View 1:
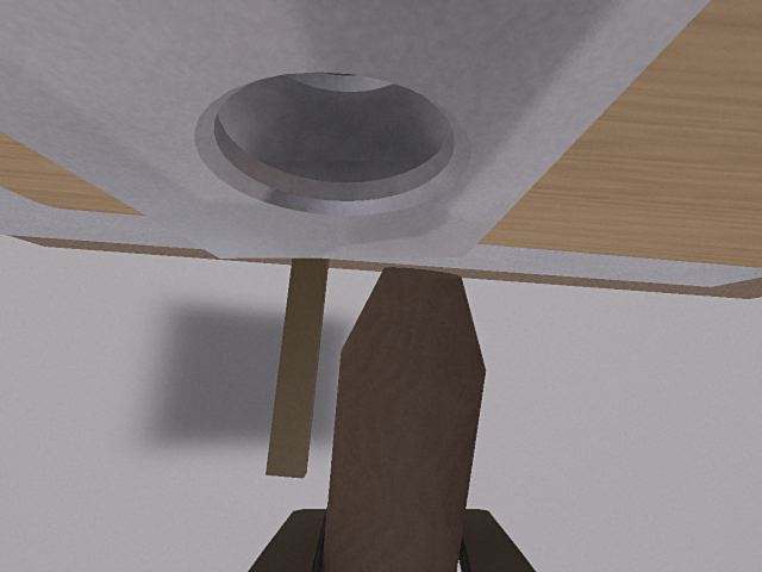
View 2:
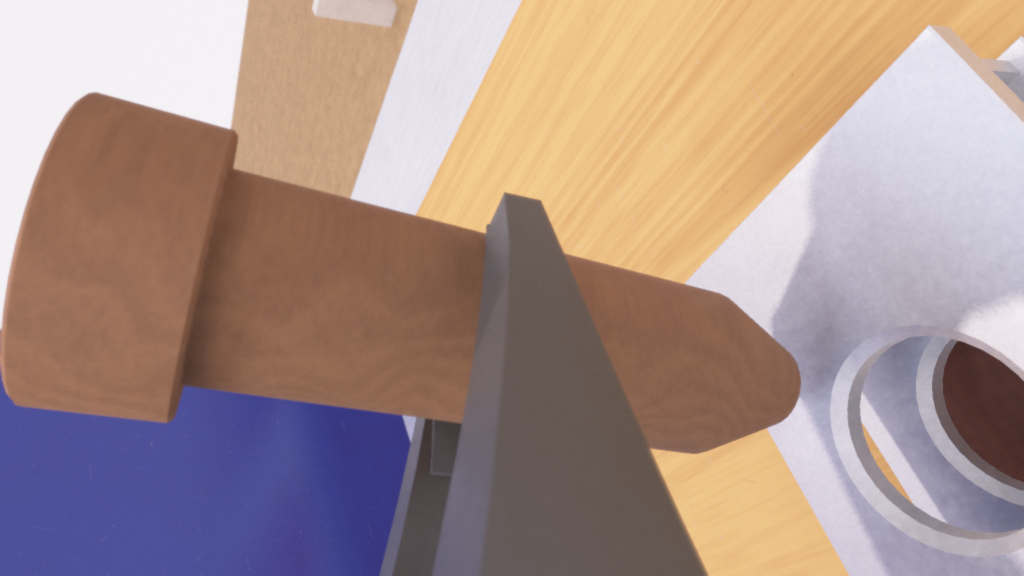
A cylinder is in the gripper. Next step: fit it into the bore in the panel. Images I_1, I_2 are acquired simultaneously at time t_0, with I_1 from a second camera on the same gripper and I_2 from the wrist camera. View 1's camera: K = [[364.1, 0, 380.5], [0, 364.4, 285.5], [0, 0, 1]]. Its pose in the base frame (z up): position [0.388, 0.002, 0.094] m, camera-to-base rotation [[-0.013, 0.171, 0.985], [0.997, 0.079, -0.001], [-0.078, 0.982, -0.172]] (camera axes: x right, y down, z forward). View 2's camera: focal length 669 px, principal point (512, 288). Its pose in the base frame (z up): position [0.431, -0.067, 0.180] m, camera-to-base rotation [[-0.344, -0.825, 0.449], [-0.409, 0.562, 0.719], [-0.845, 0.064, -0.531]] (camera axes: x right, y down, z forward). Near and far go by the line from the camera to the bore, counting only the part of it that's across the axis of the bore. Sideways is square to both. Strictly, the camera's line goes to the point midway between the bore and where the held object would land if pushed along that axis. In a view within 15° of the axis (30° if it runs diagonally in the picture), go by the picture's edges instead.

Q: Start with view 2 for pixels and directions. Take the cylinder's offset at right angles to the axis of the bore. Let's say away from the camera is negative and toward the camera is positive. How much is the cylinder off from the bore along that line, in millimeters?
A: -17 mm
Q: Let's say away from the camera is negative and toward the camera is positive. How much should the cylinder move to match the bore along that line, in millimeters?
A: +17 mm
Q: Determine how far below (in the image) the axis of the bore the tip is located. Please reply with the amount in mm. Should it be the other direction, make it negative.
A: -16
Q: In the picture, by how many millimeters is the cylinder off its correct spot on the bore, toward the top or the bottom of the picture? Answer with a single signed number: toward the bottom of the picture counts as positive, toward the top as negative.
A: -16 mm
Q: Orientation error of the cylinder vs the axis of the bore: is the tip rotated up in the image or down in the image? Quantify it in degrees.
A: down, 19°
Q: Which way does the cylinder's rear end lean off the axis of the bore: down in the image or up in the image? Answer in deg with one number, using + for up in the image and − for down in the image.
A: 19
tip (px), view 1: (422, 272)
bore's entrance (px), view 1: (338, 168)
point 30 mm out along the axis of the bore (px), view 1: (335, 389)
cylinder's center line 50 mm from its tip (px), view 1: (394, 513)
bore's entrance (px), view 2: (932, 438)
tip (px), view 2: (768, 385)
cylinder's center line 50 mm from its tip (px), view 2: (518, 336)
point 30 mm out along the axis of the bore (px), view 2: (805, 485)
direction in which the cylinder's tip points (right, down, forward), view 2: [0.90, 0.20, 0.38]
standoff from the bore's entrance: 11 mm
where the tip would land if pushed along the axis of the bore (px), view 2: (809, 374)
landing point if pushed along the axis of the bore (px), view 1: (420, 216)
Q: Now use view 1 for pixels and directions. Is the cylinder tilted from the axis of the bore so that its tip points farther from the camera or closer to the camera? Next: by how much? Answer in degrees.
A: closer, 18°
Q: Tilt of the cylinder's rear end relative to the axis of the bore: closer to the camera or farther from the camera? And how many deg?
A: farther, 18°
